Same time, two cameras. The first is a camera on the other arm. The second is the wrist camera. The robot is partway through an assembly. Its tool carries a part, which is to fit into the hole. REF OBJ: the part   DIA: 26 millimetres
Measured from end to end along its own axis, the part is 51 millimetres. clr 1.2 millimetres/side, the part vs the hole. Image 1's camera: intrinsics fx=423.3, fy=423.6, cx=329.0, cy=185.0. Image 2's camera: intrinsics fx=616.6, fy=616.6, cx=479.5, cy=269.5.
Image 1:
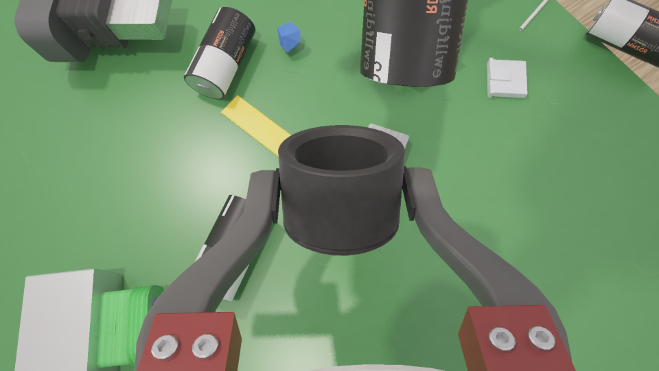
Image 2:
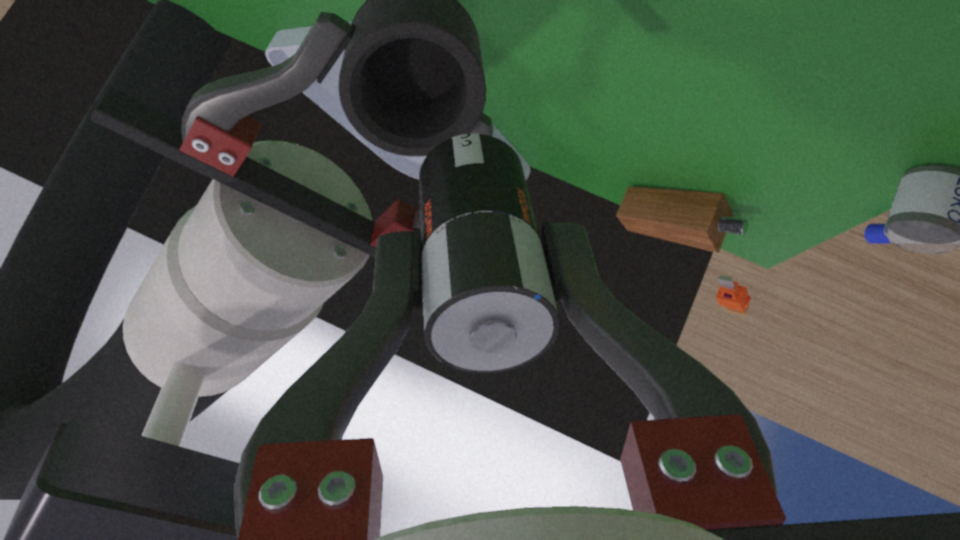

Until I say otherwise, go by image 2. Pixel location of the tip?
x=471, y=178

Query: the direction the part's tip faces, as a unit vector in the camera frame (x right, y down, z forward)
[-0.09, -0.70, 0.71]

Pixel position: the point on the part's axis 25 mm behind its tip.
x=480, y=245

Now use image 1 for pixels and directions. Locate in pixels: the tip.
x=406, y=74

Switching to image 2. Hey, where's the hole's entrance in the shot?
x=413, y=94

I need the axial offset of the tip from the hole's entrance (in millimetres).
22

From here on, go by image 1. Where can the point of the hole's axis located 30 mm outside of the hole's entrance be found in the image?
x=341, y=43

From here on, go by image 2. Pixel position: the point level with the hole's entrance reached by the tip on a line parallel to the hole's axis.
x=467, y=132

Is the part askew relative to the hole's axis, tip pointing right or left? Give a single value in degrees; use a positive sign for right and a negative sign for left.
-2

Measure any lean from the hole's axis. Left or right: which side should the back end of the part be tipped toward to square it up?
Left

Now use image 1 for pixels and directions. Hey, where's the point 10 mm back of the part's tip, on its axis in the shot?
x=410, y=37

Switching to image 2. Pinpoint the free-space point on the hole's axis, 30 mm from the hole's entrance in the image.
x=411, y=159

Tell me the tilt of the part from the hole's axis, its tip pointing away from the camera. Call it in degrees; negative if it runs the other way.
-1

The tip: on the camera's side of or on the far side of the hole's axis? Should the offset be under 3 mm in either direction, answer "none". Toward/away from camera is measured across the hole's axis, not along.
far side

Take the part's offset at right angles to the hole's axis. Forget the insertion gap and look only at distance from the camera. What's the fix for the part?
Move it toward the camera.

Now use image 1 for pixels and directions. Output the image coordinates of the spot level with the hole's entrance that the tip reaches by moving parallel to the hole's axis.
x=401, y=146

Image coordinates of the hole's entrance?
x=341, y=146

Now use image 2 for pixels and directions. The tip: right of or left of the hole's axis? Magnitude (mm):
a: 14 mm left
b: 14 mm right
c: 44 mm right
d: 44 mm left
b

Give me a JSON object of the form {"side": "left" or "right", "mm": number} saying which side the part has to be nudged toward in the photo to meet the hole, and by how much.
{"side": "left", "mm": 14}

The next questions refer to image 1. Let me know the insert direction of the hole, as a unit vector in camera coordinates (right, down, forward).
[0.01, 0.88, 0.48]
